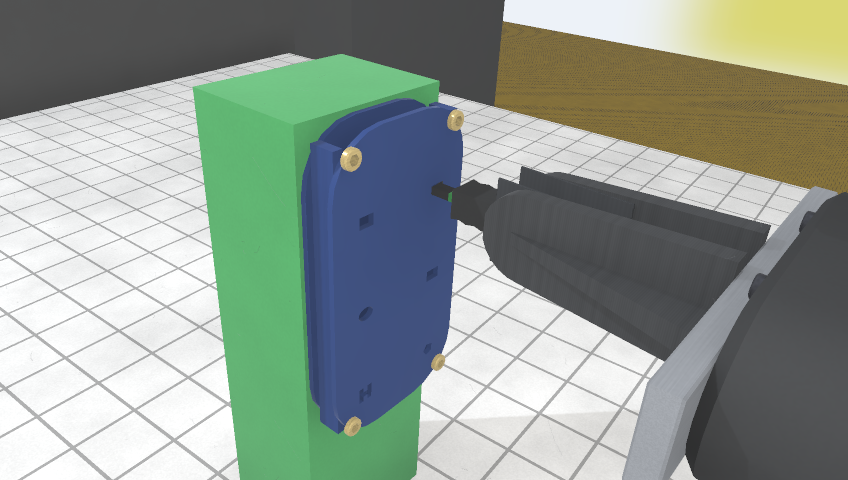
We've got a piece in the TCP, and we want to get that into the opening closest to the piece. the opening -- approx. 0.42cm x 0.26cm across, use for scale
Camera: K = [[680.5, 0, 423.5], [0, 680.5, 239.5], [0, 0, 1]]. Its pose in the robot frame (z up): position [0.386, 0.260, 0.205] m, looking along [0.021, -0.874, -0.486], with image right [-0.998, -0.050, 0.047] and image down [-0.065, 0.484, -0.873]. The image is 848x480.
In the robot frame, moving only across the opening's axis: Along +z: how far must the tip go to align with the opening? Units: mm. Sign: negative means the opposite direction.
-0.3

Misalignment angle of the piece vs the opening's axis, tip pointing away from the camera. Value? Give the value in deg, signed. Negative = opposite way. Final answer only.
0

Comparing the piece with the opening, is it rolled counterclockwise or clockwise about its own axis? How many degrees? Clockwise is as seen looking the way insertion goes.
Unclear from this view: somewhere between 9 degrees clockwise and 21 degrees counterclockwise. A closer look or another angle would help.

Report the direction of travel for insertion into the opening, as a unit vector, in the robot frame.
[0.80, -0.60, 0.00]

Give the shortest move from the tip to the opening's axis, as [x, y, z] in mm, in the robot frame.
[-0.6, -0.8, -0.3]

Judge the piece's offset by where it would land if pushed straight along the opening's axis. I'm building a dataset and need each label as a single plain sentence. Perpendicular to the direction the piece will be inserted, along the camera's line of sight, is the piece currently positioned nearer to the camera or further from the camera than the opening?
It is positioned nearer to the camera.

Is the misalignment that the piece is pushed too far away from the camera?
No

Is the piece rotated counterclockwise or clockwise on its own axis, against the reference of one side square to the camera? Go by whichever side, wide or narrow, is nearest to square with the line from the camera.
Counterclockwise

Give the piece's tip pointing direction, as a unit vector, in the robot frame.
[0.80, -0.60, 0.00]

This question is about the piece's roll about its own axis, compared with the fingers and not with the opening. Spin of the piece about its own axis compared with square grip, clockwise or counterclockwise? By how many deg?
Unclear from this view: probably between 11 degrees clockwise and 20 degrees counterclockwise. A closer look or another angle would help.

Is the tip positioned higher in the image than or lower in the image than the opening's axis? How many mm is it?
Lower, 0.2 mm
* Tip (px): [435, 188]
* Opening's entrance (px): [437, 188]
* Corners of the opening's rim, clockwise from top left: [432, 186], [442, 181], [442, 190], [432, 194]
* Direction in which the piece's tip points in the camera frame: [-0.77, -0.34, 0.54]

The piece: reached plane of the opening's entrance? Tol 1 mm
Yes
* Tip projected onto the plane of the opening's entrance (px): [435, 188]
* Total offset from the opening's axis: 1.1 mm
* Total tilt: 0 degrees
